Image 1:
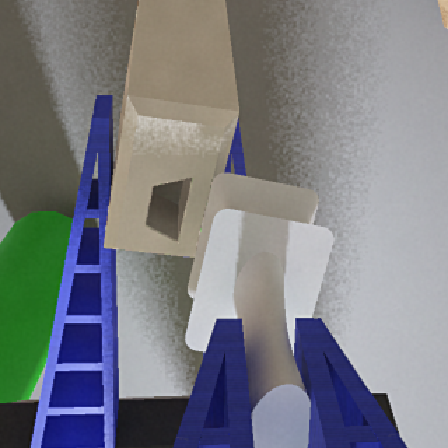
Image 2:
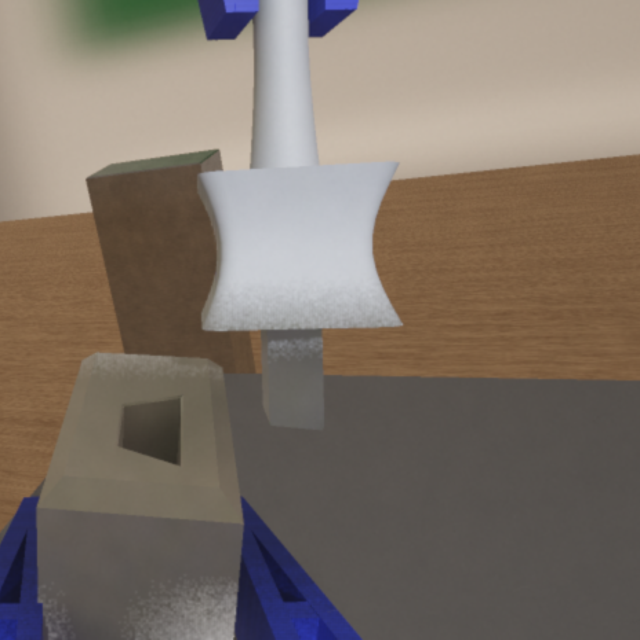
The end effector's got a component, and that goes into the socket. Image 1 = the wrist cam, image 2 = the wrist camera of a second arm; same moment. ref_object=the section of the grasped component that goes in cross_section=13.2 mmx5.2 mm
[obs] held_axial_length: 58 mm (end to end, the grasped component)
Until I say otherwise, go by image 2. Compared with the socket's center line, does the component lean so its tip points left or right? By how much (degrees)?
right, 6°

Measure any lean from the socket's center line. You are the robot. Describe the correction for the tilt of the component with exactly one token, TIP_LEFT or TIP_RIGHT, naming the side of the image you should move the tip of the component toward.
TIP_LEFT

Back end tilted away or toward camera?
away

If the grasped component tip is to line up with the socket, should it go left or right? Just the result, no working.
left

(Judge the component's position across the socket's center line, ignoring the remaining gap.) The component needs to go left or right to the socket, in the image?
Left
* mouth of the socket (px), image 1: [167, 208]
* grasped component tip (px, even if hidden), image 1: [248, 218]
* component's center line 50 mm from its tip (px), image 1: [271, 387]
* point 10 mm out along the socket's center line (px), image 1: [166, 245]
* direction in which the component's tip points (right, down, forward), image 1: [-0.06, -0.26, 0.96]
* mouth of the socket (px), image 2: [150, 425]
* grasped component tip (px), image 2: [290, 417]
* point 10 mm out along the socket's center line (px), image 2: [154, 344]
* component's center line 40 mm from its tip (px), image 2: [280, 54]
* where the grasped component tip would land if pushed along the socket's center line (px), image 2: [288, 429]
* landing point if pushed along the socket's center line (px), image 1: [248, 213]

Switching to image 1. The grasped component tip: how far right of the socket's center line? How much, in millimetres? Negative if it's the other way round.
15.3

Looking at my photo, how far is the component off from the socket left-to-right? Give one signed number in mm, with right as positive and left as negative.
+15.3 mm
